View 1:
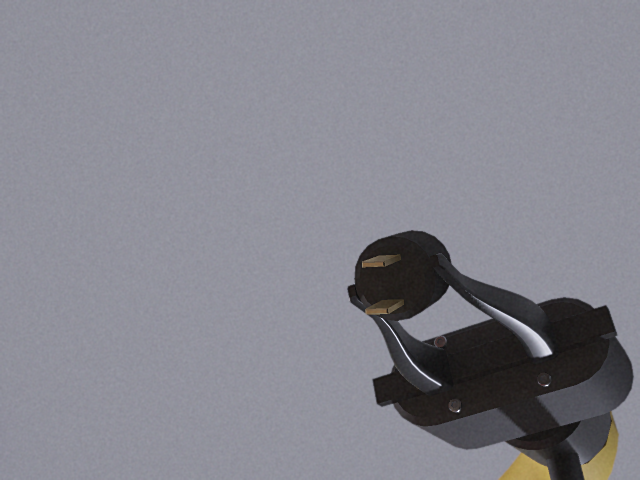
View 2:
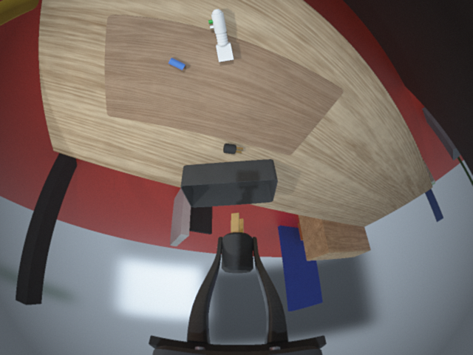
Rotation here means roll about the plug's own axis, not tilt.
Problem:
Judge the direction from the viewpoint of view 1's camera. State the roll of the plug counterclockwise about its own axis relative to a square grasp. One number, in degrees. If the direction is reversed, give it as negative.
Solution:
-17

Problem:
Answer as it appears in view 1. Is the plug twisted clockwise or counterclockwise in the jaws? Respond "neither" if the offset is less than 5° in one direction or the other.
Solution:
Clockwise

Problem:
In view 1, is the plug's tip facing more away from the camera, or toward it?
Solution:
Toward

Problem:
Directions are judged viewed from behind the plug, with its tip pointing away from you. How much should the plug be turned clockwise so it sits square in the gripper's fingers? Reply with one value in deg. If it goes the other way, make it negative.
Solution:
17

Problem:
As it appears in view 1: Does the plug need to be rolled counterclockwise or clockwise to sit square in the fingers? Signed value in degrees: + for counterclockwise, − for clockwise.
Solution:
17
